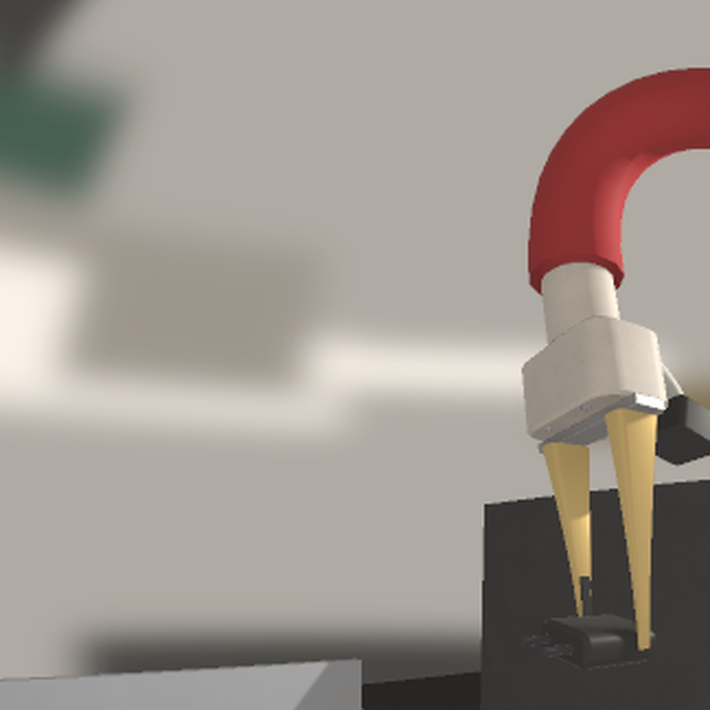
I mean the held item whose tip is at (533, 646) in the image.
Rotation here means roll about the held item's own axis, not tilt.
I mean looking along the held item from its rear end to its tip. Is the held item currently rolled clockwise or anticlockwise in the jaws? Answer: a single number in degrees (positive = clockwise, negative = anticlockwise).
-14
